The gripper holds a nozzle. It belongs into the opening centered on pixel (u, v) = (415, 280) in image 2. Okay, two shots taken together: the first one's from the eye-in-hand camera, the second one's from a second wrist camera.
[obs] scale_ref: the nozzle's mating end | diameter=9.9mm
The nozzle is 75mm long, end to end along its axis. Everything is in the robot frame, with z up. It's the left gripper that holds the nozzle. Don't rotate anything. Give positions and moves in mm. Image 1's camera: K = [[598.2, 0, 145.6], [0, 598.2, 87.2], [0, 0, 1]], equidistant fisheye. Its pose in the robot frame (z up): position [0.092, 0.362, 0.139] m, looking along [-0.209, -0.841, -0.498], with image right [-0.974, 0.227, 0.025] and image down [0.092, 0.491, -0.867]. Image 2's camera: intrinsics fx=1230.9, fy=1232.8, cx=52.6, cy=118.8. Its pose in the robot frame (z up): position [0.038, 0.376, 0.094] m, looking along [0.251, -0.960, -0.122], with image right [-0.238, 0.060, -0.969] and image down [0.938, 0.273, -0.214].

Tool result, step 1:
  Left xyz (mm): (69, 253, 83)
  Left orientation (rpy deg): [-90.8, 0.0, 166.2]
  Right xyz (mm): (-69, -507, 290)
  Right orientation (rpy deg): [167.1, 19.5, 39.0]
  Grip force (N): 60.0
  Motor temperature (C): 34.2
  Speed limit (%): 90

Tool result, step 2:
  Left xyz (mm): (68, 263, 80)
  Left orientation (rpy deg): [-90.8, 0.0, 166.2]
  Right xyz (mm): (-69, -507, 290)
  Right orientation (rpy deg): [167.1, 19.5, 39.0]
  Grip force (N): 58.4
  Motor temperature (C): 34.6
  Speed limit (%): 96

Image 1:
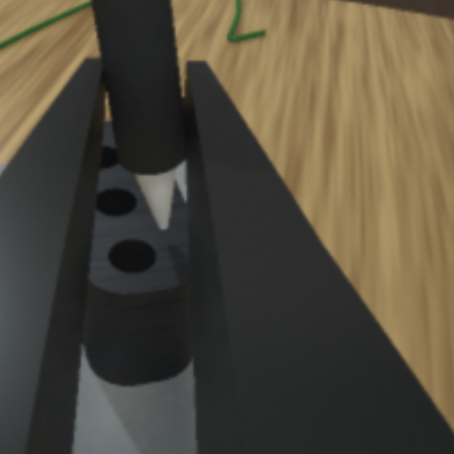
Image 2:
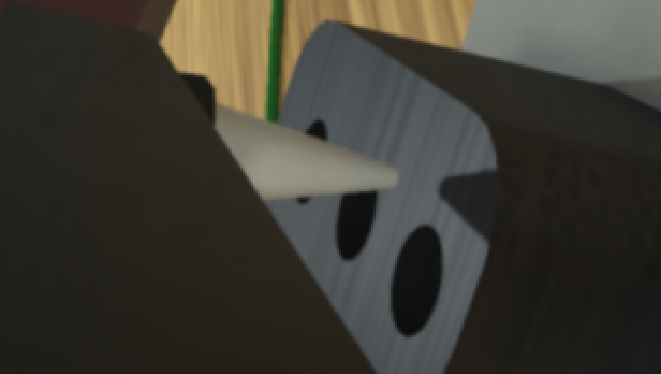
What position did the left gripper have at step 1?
(69, 253, 83)
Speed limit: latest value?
96%
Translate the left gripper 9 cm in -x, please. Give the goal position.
(-22, 263, 80)
